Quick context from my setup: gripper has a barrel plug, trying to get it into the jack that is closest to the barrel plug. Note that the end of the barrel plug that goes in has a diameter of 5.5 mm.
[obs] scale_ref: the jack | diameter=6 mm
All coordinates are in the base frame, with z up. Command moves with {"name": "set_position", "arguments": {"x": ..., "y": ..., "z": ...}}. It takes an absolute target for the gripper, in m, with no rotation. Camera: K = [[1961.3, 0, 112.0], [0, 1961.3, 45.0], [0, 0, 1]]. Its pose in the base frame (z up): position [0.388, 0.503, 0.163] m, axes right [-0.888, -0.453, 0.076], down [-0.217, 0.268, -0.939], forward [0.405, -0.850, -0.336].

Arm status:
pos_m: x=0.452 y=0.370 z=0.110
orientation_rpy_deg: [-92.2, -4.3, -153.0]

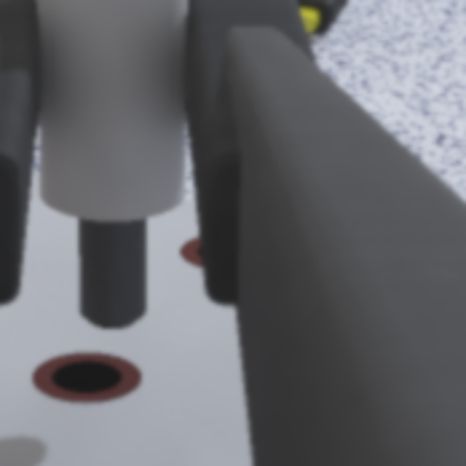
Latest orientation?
[-92.2, -4.3, -153.0]
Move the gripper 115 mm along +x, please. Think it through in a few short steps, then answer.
Now at x=0.452 y=0.370 z=0.110
Move by x=0.115 y=0.000 z=0.000
x: 0.452 + 0.115 = 0.567
y: 0.370 + 0.000 = 0.370
z: 0.110 + 0.000 = 0.110
=> {"name": "set_position", "arguments": {"x": 0.567, "y": 0.370, "z": 0.110}}
